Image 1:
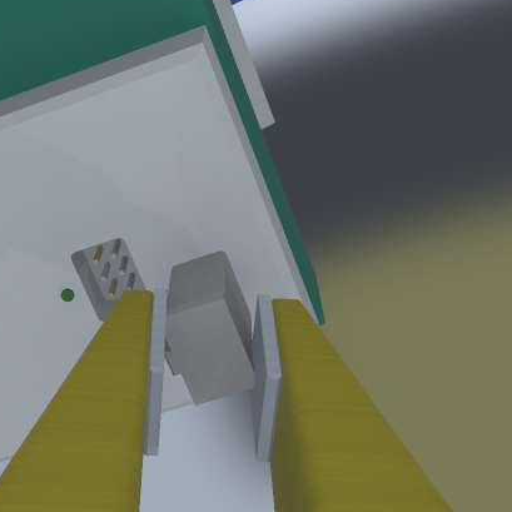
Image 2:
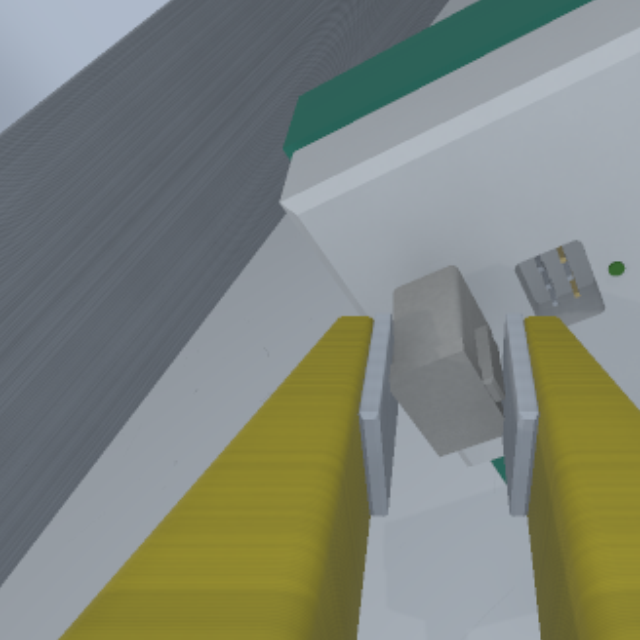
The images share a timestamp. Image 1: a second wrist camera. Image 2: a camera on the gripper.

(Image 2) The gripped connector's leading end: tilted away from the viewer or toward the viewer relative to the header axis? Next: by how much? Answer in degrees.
0°

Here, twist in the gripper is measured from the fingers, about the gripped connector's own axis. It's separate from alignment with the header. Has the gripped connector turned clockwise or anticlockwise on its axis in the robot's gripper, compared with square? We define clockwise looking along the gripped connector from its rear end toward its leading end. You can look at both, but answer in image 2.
anticlockwise

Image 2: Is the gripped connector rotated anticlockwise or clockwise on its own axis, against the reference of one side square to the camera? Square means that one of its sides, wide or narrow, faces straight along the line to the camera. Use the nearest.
anticlockwise
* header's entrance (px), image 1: [111, 280]
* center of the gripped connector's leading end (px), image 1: [211, 292]
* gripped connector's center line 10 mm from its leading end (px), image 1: [210, 326]
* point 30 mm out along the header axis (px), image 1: [79, 395]
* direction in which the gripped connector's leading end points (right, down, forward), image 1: [0.05, -0.30, 0.95]
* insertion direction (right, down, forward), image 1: [0.05, -0.30, 0.95]
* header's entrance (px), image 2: [561, 289]
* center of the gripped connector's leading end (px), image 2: [444, 311]
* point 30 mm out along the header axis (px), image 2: [616, 474]
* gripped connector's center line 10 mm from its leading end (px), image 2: [447, 365]
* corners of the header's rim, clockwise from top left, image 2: [512, 265], [580, 237], [607, 311], [544, 334]
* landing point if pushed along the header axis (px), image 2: [443, 298]
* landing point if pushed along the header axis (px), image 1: [211, 283]

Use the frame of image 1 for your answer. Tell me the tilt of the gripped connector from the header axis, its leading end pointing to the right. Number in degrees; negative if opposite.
0
